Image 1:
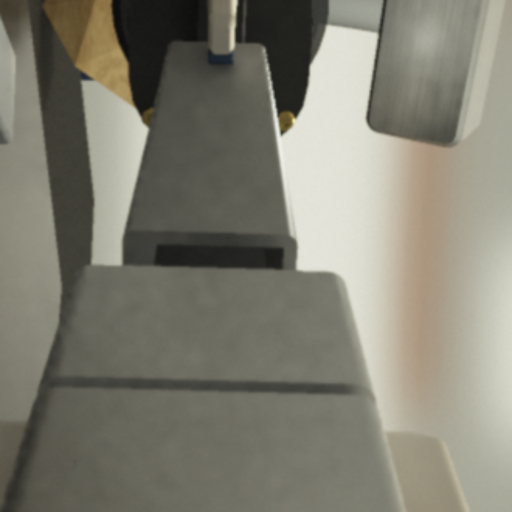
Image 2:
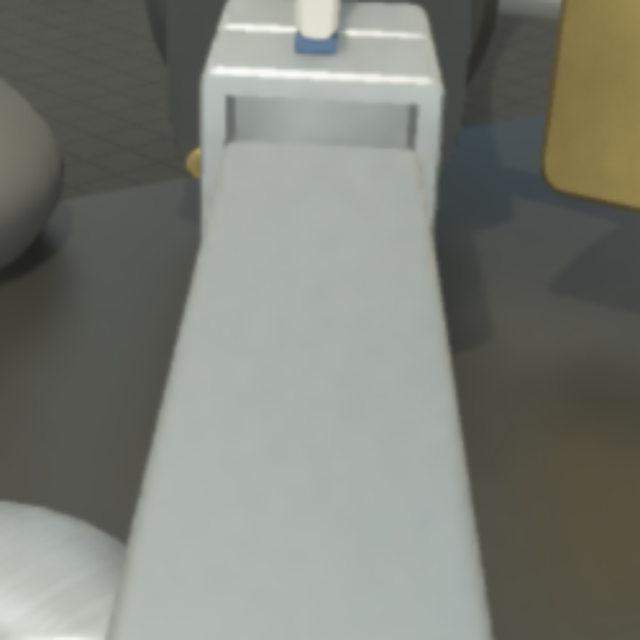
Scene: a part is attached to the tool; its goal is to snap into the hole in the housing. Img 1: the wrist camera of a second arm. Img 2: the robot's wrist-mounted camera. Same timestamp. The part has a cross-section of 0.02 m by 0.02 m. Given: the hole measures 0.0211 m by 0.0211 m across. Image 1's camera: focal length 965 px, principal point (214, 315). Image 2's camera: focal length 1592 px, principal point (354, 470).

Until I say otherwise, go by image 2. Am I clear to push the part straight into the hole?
Yes. It's lined up and straight, so push it straight in.
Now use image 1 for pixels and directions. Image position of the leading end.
(208, 311)
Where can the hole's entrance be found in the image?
(207, 383)
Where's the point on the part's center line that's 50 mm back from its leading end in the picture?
(212, 170)
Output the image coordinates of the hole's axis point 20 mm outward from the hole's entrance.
(209, 296)
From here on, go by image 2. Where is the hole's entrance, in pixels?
(318, 193)
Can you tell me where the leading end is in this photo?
(318, 240)
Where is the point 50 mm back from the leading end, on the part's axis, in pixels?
(309, 458)
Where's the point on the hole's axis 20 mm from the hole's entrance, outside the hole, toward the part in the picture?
(315, 253)
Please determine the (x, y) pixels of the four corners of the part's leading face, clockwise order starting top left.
(223, 140), (422, 150), (409, 334), (220, 326)
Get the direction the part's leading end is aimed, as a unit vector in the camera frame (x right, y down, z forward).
[-0.01, -0.46, 0.89]
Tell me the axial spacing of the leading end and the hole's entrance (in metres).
0.0156 m
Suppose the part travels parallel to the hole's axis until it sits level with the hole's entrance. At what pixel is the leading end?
(320, 194)
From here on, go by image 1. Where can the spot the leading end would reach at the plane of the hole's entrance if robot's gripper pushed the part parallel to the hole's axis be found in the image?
(206, 381)
